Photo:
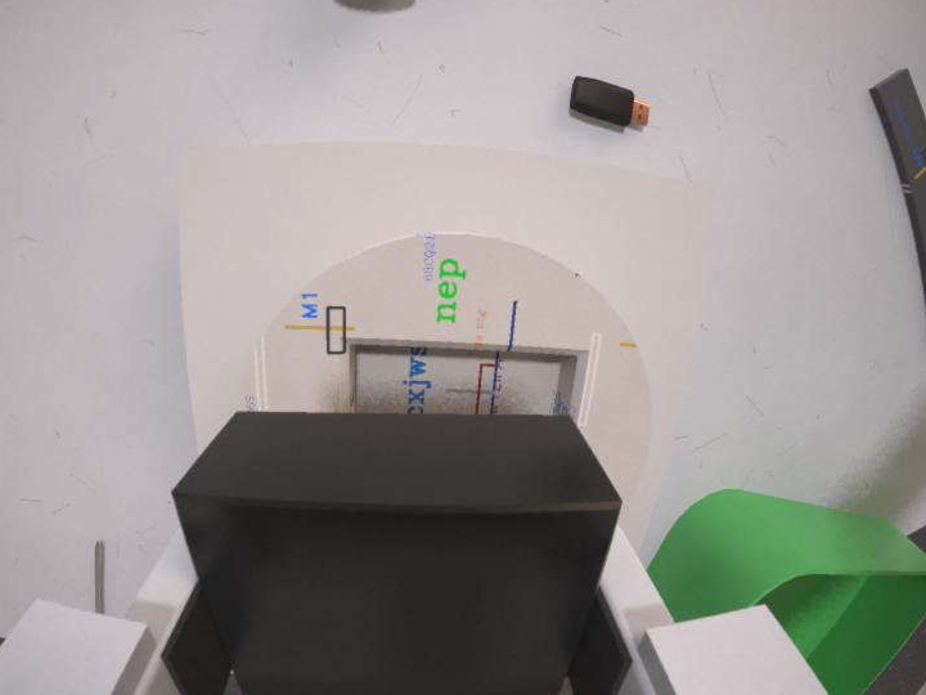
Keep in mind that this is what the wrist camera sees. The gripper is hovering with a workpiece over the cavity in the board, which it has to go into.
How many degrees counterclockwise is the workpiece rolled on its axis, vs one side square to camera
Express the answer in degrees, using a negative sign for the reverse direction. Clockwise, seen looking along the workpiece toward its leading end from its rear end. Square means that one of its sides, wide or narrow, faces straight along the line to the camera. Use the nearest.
4

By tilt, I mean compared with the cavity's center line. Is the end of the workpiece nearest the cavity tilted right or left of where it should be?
right

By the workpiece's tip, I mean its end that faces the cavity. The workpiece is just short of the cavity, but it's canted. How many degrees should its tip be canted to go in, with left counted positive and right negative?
+2°

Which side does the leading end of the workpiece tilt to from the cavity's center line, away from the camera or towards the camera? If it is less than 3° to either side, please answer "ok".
ok

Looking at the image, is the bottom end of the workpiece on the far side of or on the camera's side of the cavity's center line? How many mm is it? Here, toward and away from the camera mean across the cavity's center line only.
Camera's side, 1.9 mm

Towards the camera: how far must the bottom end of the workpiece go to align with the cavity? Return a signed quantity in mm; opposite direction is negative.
-1.9

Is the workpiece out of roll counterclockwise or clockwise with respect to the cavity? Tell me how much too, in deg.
Counterclockwise, 3°

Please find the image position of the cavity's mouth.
(458, 458)

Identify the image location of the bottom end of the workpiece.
(402, 545)

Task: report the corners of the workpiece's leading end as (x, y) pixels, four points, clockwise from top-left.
(242, 412), (564, 416), (524, 634), (285, 628)

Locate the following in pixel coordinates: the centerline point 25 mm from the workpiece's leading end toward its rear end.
(394, 656)

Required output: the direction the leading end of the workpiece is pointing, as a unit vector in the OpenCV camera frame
[0.03, -0.38, 0.92]

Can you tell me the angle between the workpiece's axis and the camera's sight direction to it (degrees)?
40°

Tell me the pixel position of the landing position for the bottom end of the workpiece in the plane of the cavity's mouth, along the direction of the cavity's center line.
(404, 455)

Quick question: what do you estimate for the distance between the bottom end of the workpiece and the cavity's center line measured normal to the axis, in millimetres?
13.1 mm
